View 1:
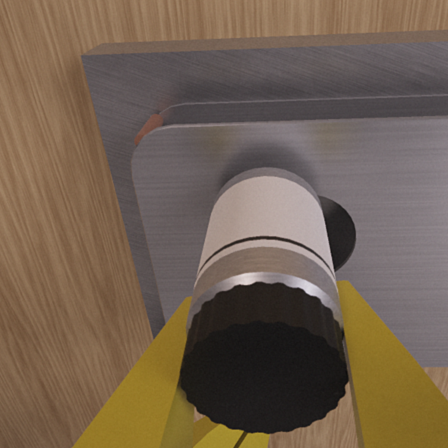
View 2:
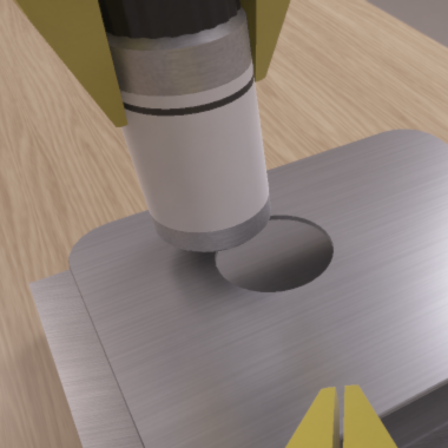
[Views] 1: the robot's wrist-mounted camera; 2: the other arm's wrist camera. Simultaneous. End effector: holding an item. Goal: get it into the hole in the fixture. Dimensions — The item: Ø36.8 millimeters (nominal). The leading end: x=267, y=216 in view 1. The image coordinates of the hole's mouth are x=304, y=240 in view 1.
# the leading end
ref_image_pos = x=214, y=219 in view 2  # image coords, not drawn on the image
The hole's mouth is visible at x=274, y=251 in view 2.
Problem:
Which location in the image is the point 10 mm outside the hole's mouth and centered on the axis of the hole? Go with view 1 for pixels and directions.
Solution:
x=305, y=255

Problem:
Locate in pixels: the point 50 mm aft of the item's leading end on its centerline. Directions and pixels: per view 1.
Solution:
x=265, y=315

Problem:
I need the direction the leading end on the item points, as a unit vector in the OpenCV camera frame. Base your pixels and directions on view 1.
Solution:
[0.01, -0.57, 0.82]

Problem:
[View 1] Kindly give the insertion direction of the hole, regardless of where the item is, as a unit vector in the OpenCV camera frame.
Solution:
[0.02, -0.58, 0.82]

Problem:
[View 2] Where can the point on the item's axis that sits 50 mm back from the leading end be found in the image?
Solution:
x=176, y=51

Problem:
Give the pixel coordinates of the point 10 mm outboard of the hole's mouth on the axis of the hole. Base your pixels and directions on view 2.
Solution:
x=271, y=225

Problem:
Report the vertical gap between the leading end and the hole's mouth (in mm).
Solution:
8 mm

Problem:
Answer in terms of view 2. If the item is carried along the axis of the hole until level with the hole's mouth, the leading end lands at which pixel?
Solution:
x=219, y=239

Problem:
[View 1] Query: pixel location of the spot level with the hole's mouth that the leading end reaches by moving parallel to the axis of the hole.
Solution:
x=267, y=205

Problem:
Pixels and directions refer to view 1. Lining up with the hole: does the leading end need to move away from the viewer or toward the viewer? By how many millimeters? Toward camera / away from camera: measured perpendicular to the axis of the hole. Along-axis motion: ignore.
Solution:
away, 15 mm

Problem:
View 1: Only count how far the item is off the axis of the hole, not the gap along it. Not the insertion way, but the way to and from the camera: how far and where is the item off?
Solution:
15 mm too close to the camera

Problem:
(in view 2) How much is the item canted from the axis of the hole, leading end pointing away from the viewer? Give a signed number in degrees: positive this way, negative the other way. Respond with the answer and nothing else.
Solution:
-1

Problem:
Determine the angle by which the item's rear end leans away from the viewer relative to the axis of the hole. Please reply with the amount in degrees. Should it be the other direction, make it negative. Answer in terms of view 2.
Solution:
+1

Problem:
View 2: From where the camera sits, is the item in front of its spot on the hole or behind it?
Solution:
behind

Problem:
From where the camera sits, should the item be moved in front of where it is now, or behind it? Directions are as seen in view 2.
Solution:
in front

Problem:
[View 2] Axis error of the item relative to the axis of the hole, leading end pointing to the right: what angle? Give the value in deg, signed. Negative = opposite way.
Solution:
0
